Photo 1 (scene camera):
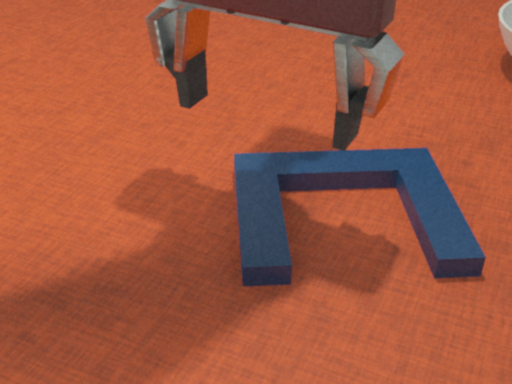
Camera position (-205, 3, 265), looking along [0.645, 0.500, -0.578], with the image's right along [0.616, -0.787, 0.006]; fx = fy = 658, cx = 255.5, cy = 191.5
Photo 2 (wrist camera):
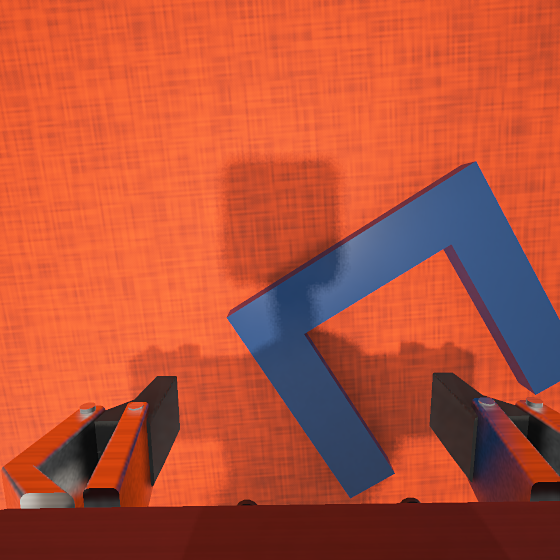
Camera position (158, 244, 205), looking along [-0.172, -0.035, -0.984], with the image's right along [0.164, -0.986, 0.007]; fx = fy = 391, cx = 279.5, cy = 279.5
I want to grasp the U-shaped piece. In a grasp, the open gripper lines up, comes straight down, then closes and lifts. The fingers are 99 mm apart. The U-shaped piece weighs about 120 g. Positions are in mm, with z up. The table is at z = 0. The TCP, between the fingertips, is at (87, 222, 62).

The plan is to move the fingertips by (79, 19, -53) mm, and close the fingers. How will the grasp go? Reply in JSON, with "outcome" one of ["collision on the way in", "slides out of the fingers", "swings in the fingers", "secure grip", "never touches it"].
{"outcome": "collision on the way in"}
